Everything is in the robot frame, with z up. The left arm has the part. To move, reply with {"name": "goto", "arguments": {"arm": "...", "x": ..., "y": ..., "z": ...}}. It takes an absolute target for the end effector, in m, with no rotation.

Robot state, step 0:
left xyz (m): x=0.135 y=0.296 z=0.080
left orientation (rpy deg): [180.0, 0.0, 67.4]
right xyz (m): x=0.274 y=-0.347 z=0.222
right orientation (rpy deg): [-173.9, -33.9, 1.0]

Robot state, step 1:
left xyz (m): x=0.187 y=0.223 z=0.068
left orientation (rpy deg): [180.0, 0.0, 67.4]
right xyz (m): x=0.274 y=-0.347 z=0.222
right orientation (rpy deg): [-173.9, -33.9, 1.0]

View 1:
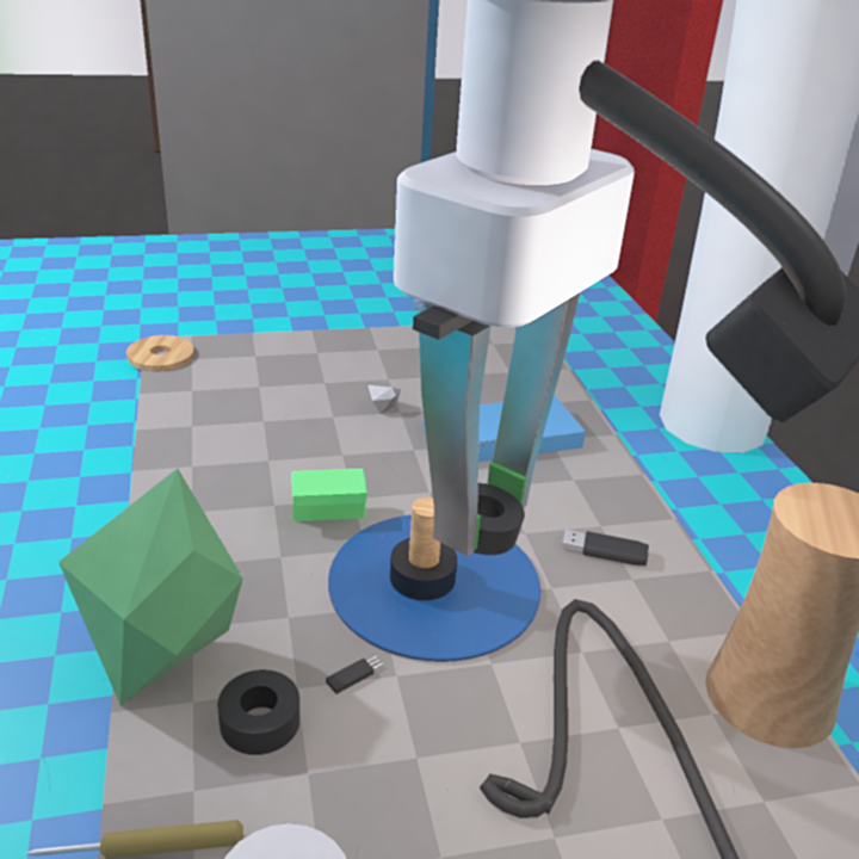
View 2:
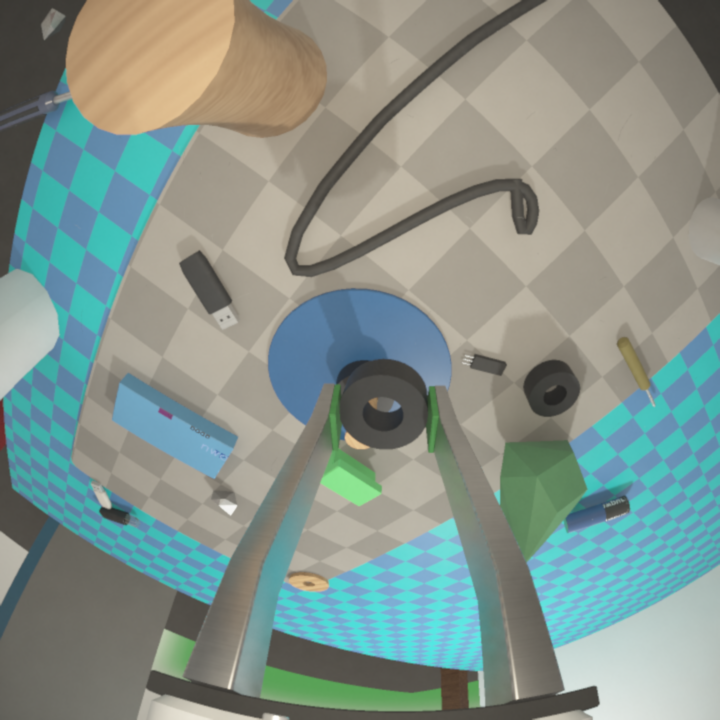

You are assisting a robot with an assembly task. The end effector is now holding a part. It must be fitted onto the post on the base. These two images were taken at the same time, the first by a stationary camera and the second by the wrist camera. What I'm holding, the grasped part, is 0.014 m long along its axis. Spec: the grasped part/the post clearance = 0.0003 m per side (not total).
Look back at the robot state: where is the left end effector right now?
x=0.187 y=0.223 z=0.068

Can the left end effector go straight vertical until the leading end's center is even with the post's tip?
{"name": "goto", "arguments": {"arm": "left", "x": 0.187, "y": 0.223, "z": 0.055}}

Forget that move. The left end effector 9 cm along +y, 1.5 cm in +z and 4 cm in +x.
{"name": "goto", "arguments": {"arm": "left", "x": 0.227, "y": 0.313, "z": 0.083}}

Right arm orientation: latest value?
[-173.9, -33.9, 1.0]
